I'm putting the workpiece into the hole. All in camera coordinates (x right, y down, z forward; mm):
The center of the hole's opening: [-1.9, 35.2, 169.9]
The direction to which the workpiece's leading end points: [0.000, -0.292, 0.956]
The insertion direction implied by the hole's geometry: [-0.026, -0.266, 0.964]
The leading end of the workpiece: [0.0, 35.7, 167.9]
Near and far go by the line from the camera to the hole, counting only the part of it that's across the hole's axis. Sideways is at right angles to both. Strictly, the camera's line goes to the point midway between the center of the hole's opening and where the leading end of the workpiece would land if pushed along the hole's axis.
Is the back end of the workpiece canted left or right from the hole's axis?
left

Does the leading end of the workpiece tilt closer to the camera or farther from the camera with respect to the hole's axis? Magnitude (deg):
closer, 2°

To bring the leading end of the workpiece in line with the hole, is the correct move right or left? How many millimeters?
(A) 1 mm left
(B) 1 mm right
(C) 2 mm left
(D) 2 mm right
C
